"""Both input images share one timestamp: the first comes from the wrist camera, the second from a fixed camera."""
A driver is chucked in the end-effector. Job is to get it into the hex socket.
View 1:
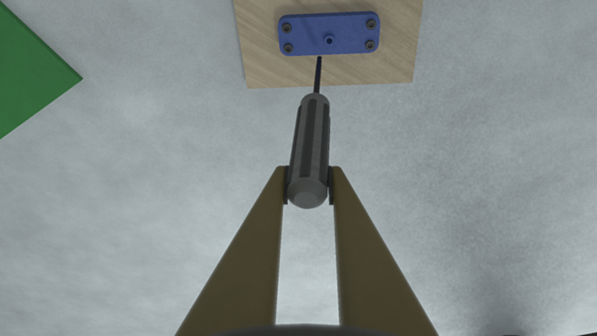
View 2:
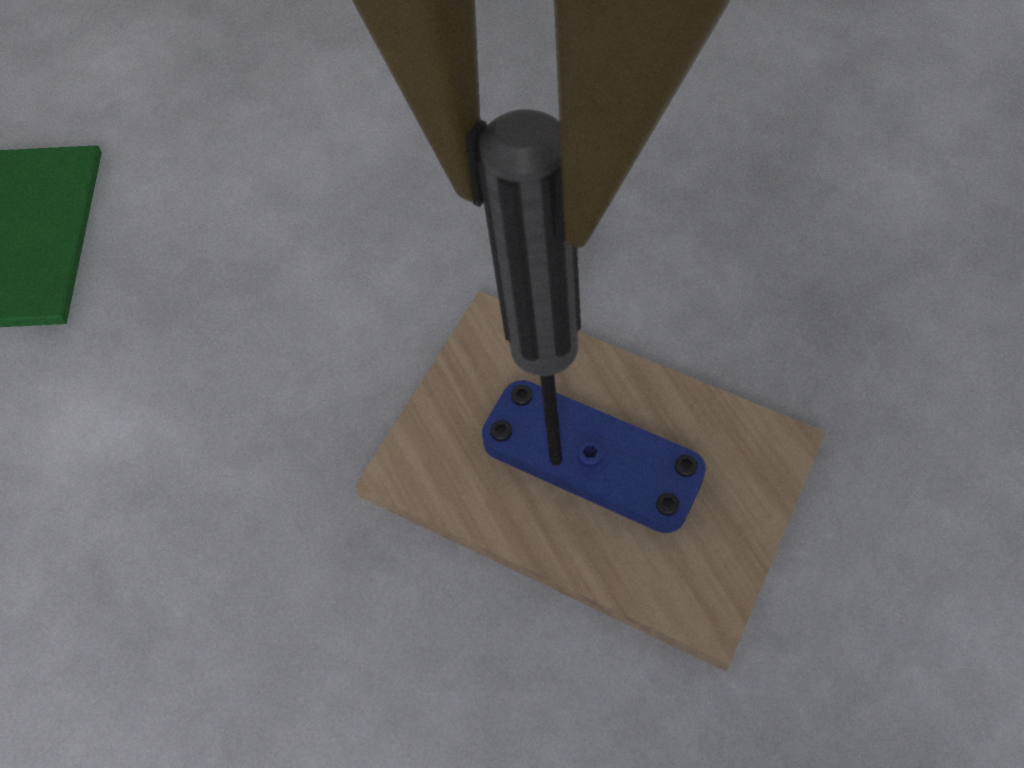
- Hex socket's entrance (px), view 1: (329, 41)
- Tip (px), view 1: (319, 58)
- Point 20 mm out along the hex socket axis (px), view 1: (330, 55)
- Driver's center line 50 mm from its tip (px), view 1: (315, 100)
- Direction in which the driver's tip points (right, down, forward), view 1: [0.07, -0.65, 0.76]
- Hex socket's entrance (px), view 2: (590, 451)
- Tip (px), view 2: (556, 461)
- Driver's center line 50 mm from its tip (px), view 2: (545, 359)
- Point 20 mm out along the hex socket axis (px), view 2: (592, 416)
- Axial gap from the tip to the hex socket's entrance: 4.3 mm
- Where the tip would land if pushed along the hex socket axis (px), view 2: (556, 468)
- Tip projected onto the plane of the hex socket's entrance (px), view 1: (319, 54)

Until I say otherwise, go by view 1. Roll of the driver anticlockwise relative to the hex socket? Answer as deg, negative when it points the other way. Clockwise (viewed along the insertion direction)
-3

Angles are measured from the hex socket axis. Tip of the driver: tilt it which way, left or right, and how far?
3° to the left

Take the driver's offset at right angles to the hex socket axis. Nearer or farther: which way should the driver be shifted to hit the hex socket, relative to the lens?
Nearer

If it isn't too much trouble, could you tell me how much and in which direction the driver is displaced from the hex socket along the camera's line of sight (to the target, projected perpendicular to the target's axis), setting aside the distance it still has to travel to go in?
8.3 mm away from the camera

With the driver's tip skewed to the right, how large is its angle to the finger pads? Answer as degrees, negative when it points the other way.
3

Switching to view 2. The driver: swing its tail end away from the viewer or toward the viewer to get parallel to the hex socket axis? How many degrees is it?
Toward, 1°

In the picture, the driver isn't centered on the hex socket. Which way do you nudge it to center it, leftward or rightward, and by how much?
Rightward, 9.1 mm

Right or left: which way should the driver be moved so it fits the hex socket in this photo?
right
